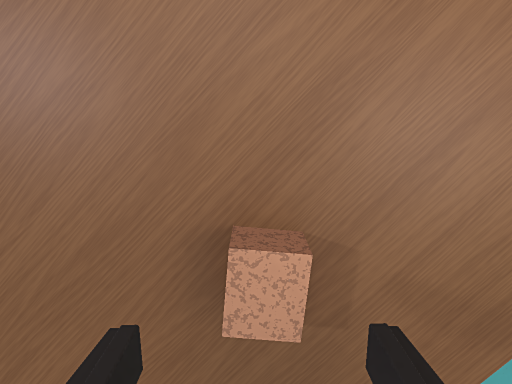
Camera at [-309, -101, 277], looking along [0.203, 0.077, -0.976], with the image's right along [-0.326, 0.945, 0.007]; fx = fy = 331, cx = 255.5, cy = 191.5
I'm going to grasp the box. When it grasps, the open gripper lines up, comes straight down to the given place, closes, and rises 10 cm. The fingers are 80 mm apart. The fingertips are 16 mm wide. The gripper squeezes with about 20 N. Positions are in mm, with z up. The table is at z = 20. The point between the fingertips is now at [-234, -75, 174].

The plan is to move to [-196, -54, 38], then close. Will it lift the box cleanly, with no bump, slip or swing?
Yes.

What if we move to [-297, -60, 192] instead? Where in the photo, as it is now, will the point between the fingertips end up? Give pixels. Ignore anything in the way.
[383, 211]

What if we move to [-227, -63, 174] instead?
[280, 371]

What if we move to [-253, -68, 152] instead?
[284, 276]

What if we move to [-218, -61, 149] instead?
[271, 346]
